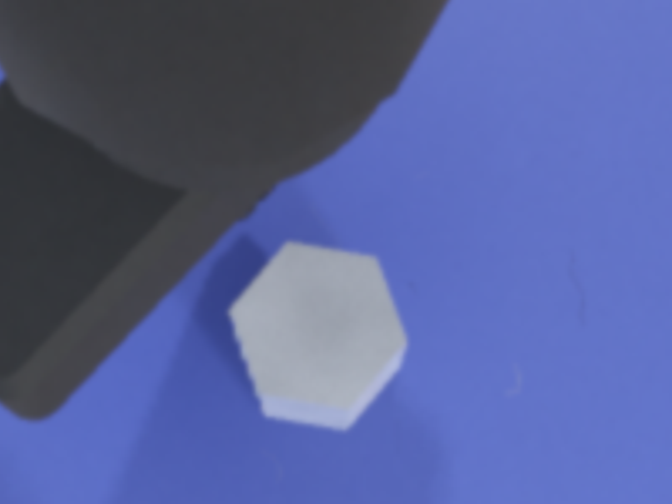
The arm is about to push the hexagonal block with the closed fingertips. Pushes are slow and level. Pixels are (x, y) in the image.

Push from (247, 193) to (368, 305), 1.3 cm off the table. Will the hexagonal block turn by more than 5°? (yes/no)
yes
